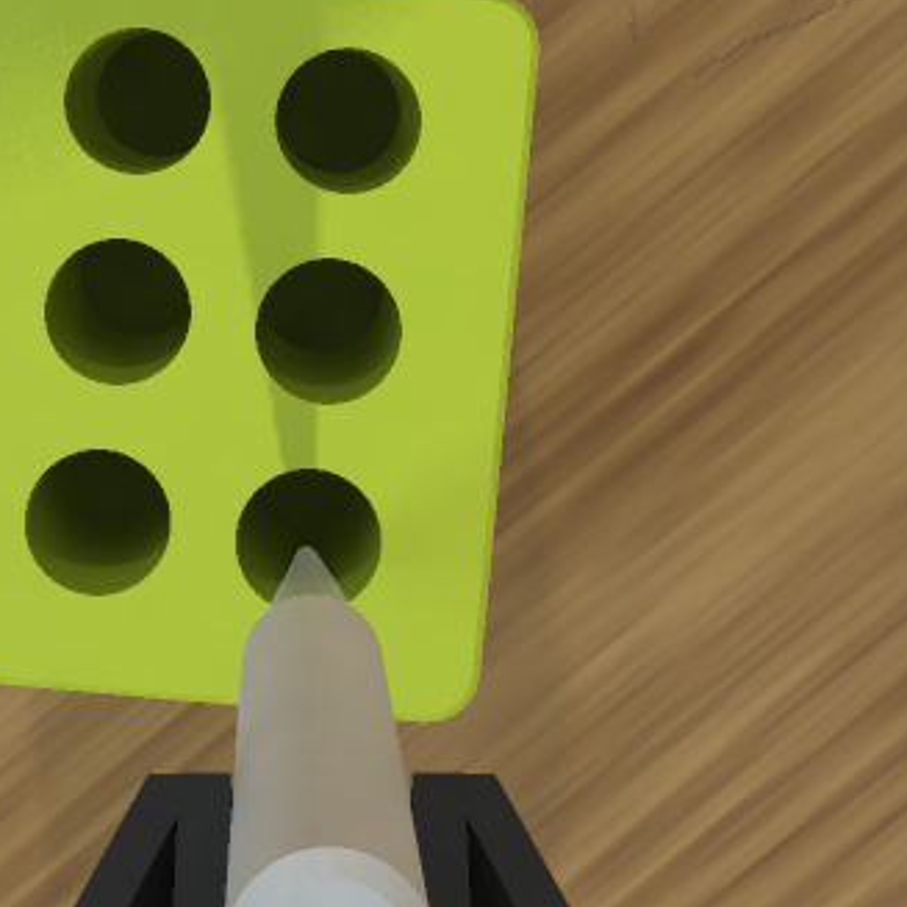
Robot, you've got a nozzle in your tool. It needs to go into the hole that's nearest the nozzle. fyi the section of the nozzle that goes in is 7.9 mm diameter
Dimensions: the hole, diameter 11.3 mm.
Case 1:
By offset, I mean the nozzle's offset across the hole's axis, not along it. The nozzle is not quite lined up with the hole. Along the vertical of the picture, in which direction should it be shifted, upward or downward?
Upward

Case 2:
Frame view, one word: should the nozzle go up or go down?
up
